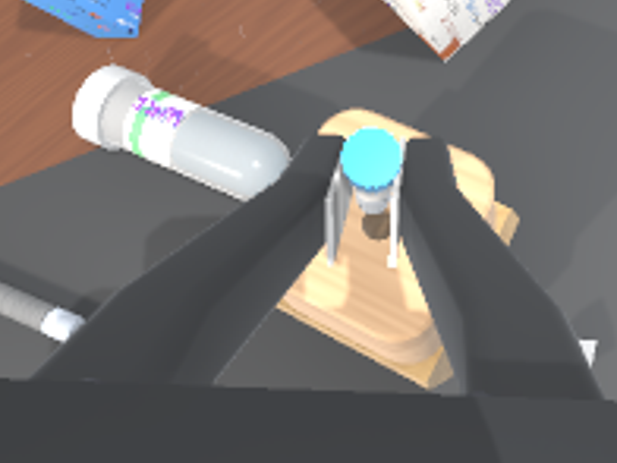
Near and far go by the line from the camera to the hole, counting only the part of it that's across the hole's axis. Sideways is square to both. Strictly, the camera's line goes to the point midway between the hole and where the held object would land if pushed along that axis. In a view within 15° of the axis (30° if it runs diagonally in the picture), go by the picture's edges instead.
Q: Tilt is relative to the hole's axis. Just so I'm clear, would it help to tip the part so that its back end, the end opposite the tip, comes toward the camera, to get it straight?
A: No
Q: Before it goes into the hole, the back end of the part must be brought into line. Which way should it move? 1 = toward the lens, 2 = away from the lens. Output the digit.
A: 2
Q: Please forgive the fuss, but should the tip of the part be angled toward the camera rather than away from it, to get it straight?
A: Yes
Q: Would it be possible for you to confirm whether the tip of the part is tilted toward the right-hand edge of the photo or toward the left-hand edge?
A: It is tilted toward the left-hand edge.
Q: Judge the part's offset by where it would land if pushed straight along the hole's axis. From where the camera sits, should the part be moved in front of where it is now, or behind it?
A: in front
